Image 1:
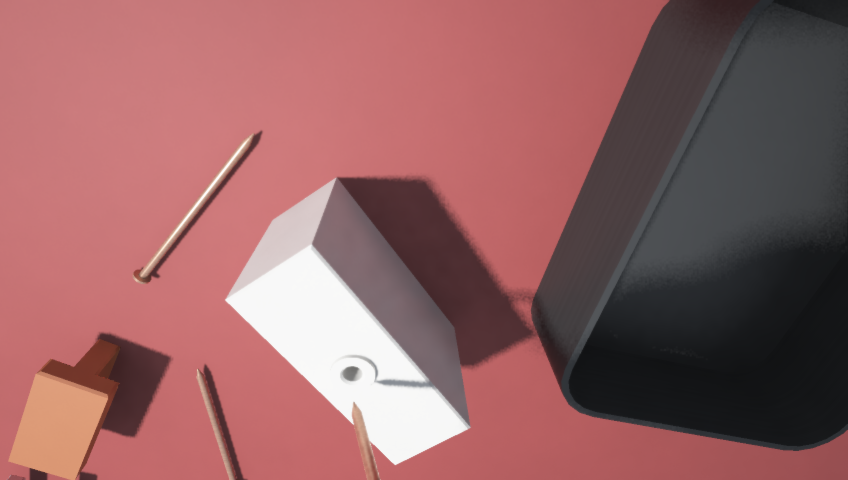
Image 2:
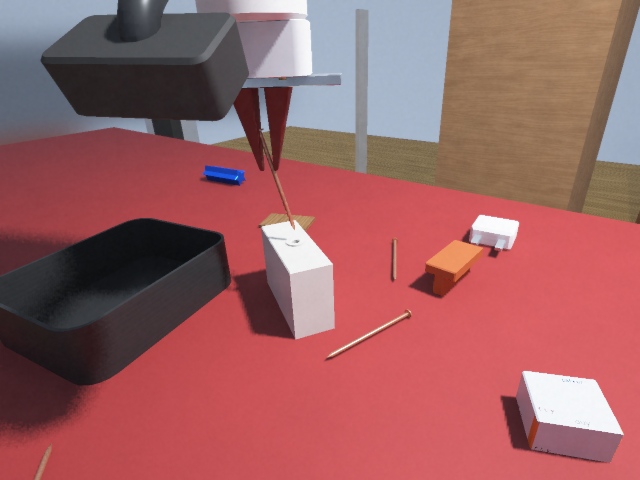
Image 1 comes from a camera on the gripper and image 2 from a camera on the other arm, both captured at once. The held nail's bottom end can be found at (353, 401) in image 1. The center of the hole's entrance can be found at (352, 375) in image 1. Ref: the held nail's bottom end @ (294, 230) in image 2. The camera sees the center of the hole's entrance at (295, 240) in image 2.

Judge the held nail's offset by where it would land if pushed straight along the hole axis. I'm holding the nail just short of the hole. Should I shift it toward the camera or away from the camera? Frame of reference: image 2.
I should shift it toward the camera.
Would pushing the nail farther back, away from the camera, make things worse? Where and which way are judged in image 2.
Yes
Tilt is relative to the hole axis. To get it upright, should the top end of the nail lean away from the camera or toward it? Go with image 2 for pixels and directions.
toward
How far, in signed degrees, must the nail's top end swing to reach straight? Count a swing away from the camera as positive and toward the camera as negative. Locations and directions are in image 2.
-6.9°
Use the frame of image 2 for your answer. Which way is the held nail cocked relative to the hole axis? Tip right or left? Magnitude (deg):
right, 14.4 deg
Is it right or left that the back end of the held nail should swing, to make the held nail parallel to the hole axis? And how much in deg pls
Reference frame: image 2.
right, 14.4 deg
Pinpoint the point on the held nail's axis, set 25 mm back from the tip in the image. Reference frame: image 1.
(373, 477)
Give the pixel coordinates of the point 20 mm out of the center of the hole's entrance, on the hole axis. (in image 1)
(345, 429)
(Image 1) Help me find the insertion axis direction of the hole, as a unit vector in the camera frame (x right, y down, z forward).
[-0.04, -0.44, 0.90]
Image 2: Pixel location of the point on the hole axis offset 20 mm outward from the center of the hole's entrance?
(293, 216)
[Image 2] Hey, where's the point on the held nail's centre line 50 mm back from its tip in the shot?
(271, 166)
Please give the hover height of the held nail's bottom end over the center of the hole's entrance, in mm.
7.2 mm
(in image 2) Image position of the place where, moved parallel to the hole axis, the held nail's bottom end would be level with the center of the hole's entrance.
(295, 238)
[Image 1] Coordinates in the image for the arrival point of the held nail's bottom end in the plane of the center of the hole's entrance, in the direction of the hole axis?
(355, 384)
